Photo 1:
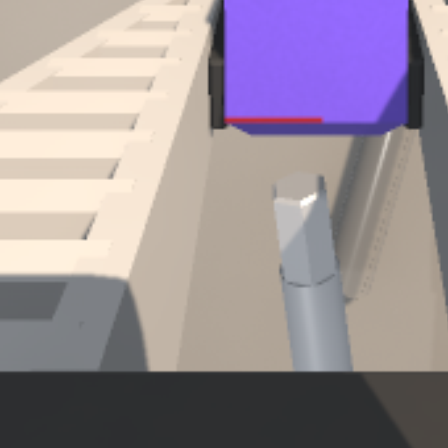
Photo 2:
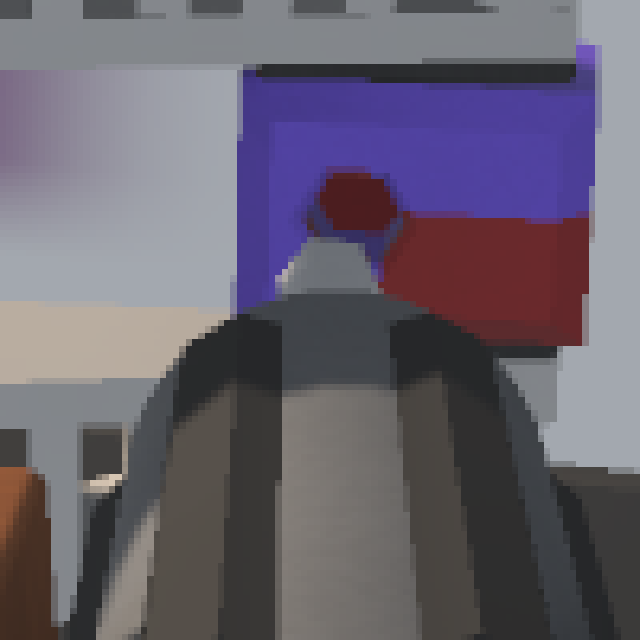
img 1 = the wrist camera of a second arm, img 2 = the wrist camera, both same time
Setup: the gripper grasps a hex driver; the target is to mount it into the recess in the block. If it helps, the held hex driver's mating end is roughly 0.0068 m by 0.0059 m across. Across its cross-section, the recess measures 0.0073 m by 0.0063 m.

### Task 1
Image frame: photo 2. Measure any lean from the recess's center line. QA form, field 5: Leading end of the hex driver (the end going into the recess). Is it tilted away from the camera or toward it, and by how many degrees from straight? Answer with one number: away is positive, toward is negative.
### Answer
7.4°
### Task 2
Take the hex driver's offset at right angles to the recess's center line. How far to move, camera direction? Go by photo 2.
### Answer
1.8 mm toward the camera.
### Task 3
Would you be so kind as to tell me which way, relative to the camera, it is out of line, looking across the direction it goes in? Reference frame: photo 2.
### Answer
Away from the camera
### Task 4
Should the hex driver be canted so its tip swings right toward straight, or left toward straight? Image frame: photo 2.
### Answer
Right
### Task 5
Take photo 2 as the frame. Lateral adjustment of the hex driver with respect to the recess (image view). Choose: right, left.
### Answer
Right
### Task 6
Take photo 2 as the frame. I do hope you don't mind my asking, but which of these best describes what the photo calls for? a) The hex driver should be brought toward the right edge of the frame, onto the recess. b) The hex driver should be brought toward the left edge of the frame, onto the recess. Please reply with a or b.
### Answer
a
